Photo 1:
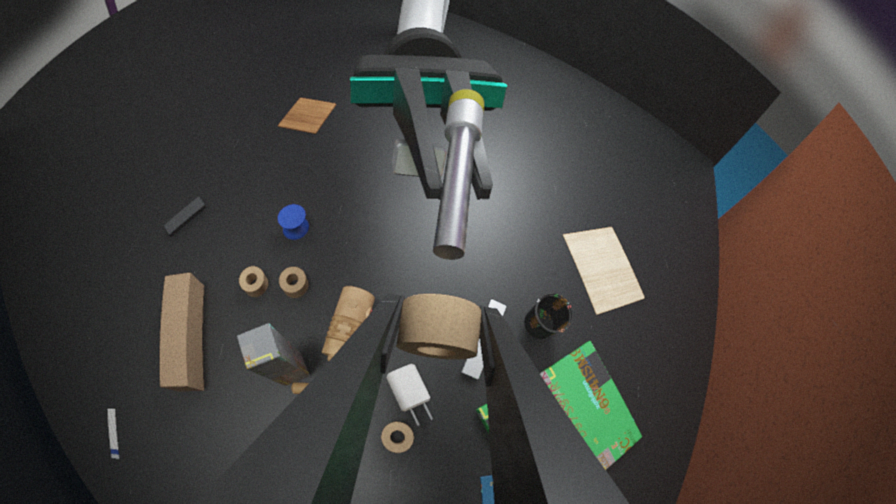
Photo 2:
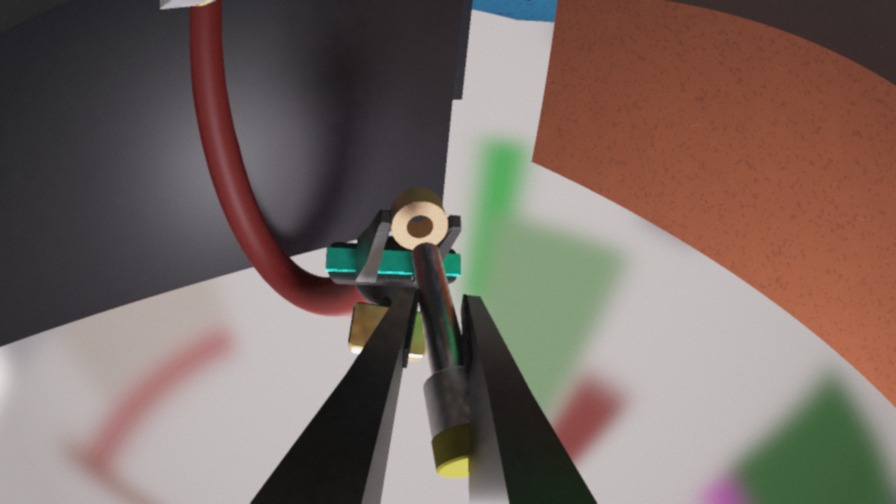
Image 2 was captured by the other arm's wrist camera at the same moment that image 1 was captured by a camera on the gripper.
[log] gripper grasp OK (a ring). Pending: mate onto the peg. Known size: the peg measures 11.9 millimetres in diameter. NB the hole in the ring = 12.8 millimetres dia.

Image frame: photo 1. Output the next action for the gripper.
It's lined up and straight, so slide it straight on.
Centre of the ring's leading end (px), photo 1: (441, 308)
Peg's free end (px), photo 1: (448, 252)
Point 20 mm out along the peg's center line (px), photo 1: (442, 304)
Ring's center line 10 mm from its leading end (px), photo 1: (438, 336)
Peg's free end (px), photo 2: (425, 253)
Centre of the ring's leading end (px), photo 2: (420, 227)
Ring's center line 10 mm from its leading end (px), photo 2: (417, 216)
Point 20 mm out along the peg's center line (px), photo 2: (420, 228)
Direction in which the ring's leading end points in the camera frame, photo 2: [0.17, 0.58, -0.79]
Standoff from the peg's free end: 21.4 mm
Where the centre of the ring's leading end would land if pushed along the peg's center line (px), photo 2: (425, 253)
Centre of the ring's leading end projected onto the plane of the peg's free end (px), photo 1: (448, 252)
